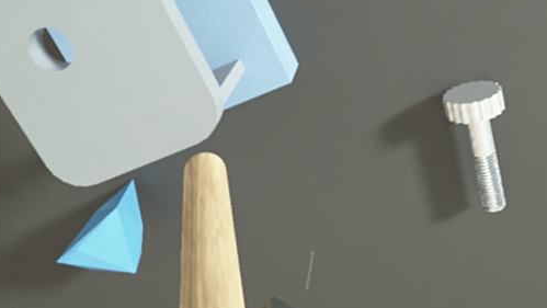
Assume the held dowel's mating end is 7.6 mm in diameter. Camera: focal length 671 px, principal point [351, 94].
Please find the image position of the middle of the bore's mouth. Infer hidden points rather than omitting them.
[50, 49]
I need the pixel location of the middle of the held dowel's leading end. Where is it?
[205, 171]
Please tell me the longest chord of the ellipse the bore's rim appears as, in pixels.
49 px
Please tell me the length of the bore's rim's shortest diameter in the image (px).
40 px
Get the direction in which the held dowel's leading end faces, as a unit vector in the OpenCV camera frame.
[-0.22, -0.25, 0.94]
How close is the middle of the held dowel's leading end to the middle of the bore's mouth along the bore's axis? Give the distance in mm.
2.8 mm
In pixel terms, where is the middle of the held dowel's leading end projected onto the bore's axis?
[43, 54]
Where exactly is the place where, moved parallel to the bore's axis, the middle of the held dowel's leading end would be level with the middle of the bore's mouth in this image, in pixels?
[208, 164]
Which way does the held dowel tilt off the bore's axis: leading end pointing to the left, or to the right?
left
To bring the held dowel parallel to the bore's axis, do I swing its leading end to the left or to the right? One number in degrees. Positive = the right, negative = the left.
16
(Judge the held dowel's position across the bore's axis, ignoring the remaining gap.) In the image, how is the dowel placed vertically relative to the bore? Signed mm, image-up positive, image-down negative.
-22.5 mm
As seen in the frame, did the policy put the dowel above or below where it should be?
Below
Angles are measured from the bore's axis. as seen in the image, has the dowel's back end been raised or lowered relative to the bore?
it's been raised.
